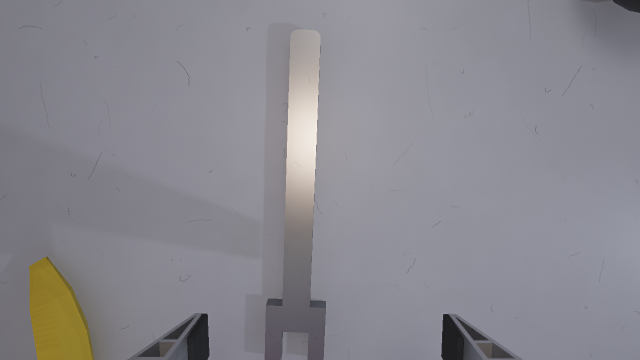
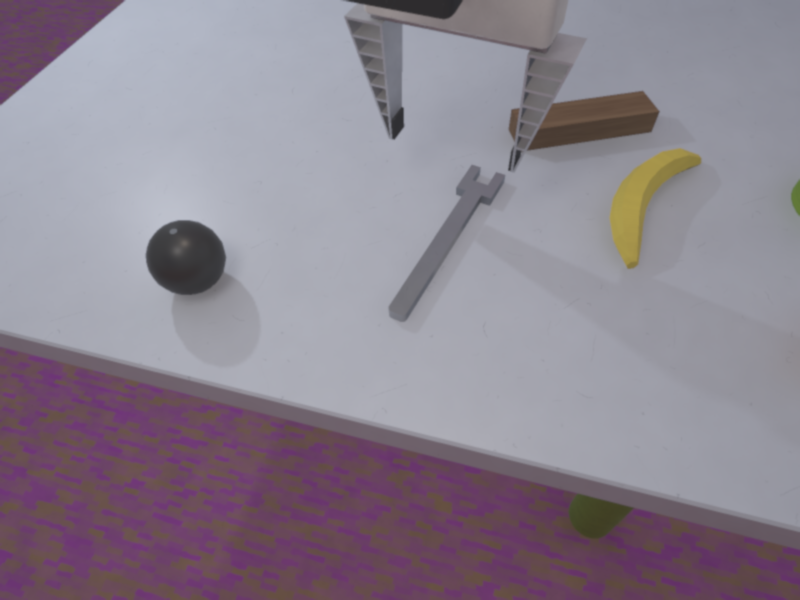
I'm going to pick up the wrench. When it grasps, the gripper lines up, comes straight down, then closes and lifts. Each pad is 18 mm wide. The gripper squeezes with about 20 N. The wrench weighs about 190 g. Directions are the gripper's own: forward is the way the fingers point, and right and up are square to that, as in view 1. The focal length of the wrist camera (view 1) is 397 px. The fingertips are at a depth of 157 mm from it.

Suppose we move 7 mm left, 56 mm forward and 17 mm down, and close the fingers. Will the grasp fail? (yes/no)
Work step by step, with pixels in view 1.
Open fingertips: (227, 308) and (397, 308)
Their height above the table: 3 mm
Way in: clear.
The fingers overlap it by 6 mm from their tips.
Width at the pads: 31 mm
Once gripped, the pads press on it head-on.
Weight: about 190 g
Center of mass: (299, 220), 49 mm horizontally from the middle of where it's gripped
The pads can hold that.
Answer: no
